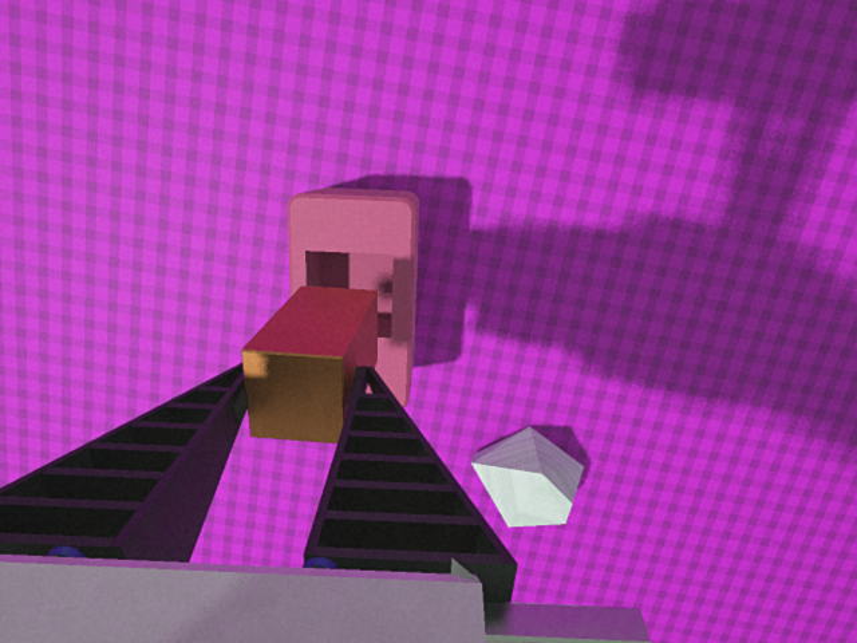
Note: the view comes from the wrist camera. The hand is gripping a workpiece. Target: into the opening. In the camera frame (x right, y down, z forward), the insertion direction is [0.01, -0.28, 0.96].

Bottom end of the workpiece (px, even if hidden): [340, 323]
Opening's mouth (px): [349, 295]
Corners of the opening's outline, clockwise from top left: [305, 250], [393, 254], [391, 338], [307, 334]
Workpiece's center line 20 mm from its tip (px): [324, 350]
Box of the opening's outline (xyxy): [305, 250, 393, 338]
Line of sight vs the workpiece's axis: 26°
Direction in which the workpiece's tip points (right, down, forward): [0.08, -0.38, 0.92]
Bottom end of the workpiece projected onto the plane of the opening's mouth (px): [353, 301]

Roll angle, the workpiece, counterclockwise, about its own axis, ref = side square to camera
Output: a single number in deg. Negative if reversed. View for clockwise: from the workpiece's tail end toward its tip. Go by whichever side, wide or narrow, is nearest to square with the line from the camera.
30

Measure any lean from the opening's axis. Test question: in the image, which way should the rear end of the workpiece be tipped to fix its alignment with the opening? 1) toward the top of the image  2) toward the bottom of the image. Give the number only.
1

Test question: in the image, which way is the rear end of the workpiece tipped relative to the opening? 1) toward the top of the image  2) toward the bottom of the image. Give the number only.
2

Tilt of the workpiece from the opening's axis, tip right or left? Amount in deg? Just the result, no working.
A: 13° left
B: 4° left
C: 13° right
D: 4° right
D

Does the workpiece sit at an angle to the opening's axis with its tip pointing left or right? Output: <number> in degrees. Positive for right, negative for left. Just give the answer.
4

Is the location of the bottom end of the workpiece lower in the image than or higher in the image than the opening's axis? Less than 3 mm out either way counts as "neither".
neither

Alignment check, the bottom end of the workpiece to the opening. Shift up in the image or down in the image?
Up
